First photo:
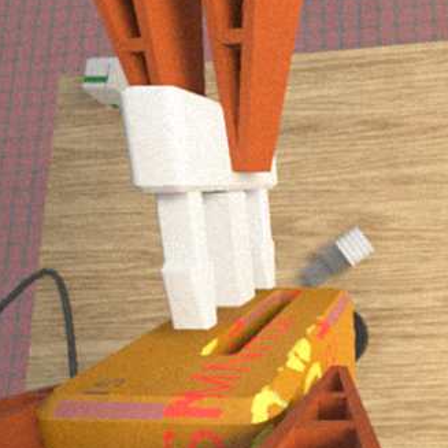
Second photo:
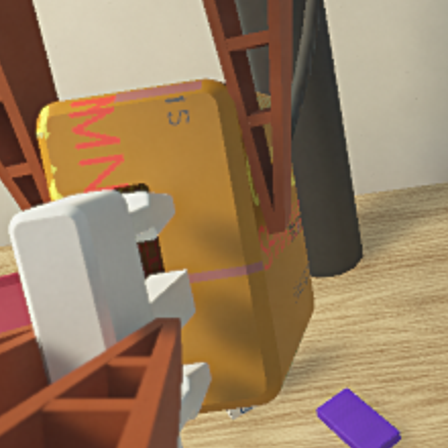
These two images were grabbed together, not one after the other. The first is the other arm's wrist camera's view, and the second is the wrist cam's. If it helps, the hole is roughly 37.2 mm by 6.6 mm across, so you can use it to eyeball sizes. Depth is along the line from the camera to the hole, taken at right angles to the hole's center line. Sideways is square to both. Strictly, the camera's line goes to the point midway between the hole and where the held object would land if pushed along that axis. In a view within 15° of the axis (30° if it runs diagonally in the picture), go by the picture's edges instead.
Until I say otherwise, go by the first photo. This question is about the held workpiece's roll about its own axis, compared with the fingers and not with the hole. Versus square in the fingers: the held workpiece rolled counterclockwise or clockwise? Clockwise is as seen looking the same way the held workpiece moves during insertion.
Counterclockwise
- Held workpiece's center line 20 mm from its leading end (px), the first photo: (221, 199)
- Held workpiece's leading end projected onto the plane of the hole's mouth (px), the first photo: (234, 315)
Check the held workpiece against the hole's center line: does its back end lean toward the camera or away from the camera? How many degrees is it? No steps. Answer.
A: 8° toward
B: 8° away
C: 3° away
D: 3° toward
C
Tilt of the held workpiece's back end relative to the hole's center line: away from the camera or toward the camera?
Away
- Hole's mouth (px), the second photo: (149, 292)
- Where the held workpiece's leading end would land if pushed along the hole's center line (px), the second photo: (179, 289)
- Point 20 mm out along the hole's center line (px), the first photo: (249, 214)
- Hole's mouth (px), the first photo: (259, 316)
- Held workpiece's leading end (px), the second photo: (174, 292)
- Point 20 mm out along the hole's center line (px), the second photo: (100, 325)
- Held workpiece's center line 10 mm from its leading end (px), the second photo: (155, 311)
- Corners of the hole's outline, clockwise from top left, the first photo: (195, 354), (275, 290), (303, 290), (235, 355)
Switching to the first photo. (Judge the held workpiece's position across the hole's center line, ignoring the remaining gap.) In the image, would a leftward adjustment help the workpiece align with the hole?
No
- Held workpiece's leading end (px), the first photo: (232, 303)
